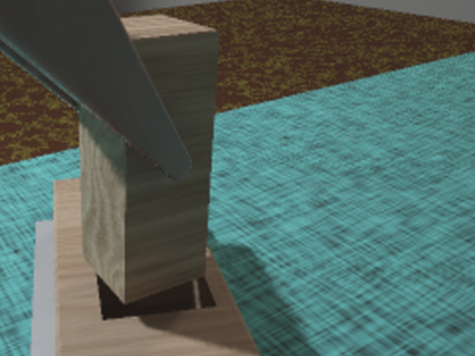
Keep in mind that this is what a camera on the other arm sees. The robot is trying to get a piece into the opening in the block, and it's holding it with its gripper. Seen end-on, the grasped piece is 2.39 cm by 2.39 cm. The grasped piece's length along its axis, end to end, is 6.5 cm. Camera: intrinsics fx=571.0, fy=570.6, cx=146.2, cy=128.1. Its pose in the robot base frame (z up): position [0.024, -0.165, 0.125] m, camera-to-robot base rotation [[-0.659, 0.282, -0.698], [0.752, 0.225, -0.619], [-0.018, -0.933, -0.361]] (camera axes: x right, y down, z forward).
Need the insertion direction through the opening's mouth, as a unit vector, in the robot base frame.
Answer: [0.00, 0.00, -1.00]

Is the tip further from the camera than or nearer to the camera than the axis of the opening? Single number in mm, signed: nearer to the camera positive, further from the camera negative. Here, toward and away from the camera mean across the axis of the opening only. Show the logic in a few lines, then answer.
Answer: Tip at [142, 266], opening at [150, 278]
Gap along the axis ≈ 4.3 mm
Pushed straight in, it lands at [142, 280]
Its miss has a component of 1.5 px nearer to the camera
Scale that way ≈ 2.24 px/mm
Offset = 1.5 / 2.24 = 0.7 mm
So: 0.7

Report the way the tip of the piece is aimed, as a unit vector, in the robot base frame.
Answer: [0.03, -0.02, -1.00]

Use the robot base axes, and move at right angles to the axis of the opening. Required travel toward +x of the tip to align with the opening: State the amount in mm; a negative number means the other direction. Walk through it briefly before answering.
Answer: Move to the right ≈ 2.3 mm, along [-0.67, 0.74, 0.00]
Move further from the camera ≈ 0.6 mm, along [-0.74, -0.67, 0.00]
x: 2.3 × -0.67 + 0.6 × -0.74 = -2.0 mm
So: -2.0

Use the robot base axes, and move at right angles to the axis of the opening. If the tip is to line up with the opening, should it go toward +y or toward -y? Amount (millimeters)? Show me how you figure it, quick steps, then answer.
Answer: Move to the right ≈ 2.3 mm, along [-0.67, 0.74, 0.00]
Move further from the camera ≈ 0.6 mm, along [-0.74, -0.67, 0.00]
y: 2.3 × 0.74 + 0.6 × -0.67 = 1.3 mm
So: 1.3 mm +y

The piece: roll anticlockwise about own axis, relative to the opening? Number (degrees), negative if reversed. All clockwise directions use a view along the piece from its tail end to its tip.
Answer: 22

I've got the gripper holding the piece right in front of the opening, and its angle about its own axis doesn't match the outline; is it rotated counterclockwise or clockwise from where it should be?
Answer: It's rotated 22° counterclockwise from where it should be.

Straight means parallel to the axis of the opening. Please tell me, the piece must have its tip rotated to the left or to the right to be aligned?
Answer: To the right.

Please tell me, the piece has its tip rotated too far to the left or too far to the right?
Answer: Too far to the left.

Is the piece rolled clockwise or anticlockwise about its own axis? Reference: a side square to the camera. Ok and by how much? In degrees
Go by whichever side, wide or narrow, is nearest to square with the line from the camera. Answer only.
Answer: 31° anticlockwise

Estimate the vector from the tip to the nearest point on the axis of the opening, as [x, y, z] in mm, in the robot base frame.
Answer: [-2.0, 1.3, 0.0]

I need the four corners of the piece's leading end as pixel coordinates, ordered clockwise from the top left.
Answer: [82, 257], [156, 234], [204, 276], [124, 305]

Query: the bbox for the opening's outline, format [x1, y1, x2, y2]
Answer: [93, 244, 217, 320]

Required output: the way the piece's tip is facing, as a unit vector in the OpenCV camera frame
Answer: [-0.02, 0.94, 0.35]

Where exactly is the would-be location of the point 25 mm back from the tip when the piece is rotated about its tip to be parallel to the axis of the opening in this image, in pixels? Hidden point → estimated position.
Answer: [140, 182]

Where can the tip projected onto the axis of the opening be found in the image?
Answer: [150, 265]
